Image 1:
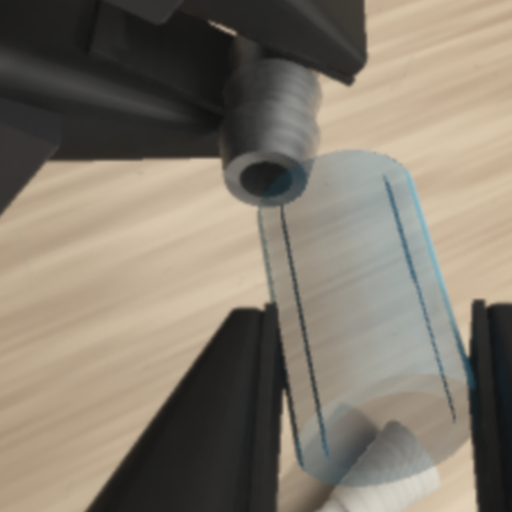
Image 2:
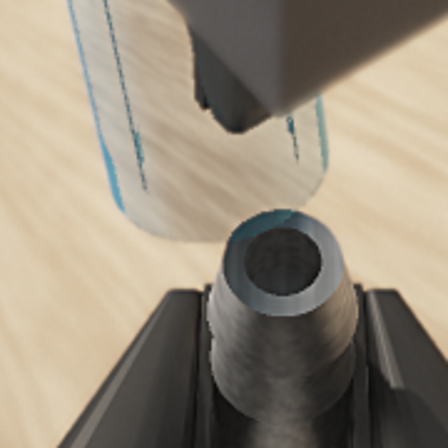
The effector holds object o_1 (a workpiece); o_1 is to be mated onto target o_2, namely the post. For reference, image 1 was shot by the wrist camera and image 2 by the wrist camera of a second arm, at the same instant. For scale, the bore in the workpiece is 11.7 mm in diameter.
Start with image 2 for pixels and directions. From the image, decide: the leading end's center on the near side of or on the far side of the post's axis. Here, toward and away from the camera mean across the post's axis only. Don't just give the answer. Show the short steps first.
Image 2: leading end at (219, 162), post at (282, 260)
Image 1: leading end at (336, 204), post at (265, 179)
Let g be the gap along the axis, d the offset away from image 2's camera, and s the offset to the right in image 2
s ≈ -4.4 mm
In image 2 it looks 6.9 mm out along the axis: 0.55 g + 0.83 d + 0.03 s = 6.9
In image 1 it looks 7.4 mm across the axis (right is positive): 0.88 d - 0.47 s = 7.4
Solving: g = 3.6 mm, d = 6.1 mm
=> far side
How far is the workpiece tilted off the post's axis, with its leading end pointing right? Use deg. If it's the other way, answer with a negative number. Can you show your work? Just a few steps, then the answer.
Leading end at (219, 162)
10 mm back along its center line: (200, 55)
If it were straight, that would be at (215, 71)
The difference has a component of 14.9 px left
At about 14.33 px/mm, that's 14.9 / 14.33 = 1.0 mm
Its rear end leans asin(1.0 / 10) = 6° that way, so its leading end points right
=> 6
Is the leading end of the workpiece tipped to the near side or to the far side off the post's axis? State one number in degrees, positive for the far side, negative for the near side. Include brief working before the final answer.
If it were straight, the workpiece would be seen about 37° from end-on
It's seen about 48° from end-on
Its rear end leans 48 - 37 = 11° to the far side, so its leading end points to the near side
=> -11
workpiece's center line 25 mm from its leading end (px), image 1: (389, 429)
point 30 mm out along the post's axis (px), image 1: (242, 453)
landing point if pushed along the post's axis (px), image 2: (221, 192)
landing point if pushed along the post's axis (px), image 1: (337, 177)
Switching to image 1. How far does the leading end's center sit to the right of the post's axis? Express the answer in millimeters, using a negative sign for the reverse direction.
7.5
